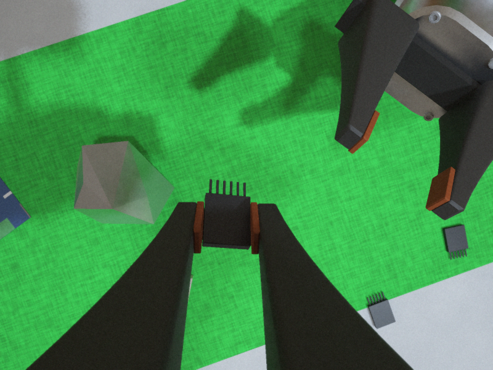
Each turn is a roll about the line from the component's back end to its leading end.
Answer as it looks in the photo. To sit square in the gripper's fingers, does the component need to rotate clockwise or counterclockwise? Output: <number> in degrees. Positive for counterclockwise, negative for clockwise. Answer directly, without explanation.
9
